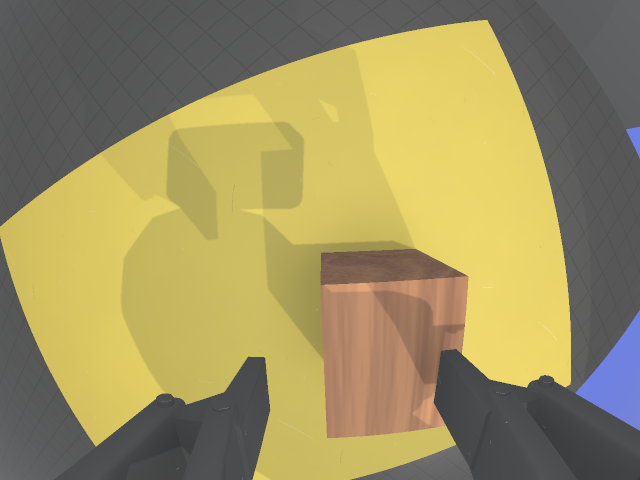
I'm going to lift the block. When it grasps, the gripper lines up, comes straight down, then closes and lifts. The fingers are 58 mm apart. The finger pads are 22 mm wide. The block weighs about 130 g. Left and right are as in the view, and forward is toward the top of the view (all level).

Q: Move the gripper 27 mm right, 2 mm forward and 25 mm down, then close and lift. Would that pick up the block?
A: No.

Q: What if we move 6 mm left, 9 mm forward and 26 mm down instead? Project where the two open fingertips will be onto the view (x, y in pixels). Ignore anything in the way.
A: (263, 331) and (406, 328)

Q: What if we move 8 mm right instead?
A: (290, 386) and (457, 375)
